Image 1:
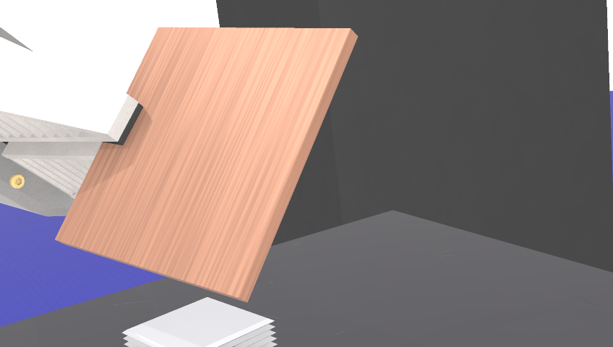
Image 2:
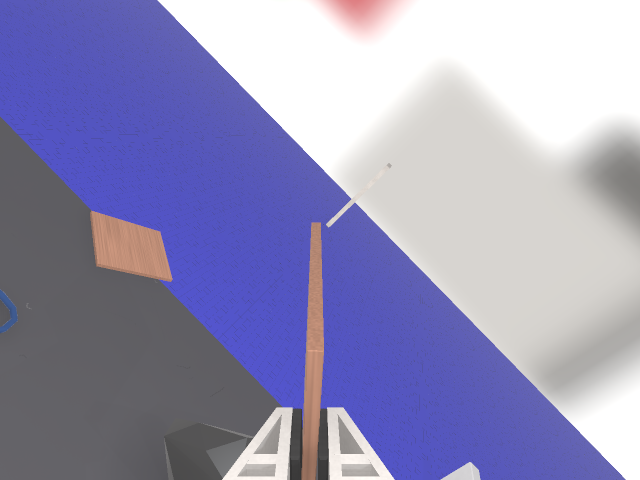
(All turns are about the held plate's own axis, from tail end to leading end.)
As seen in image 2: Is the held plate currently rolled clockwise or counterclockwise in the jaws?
Clockwise

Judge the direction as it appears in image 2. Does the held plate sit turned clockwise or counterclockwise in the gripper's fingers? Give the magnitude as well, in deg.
Clockwise, 3°

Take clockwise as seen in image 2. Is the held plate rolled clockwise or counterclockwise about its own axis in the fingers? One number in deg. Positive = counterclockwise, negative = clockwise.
-3

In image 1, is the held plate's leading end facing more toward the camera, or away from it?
Toward

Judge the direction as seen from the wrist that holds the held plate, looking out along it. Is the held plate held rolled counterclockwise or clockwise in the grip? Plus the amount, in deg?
Clockwise, 3°
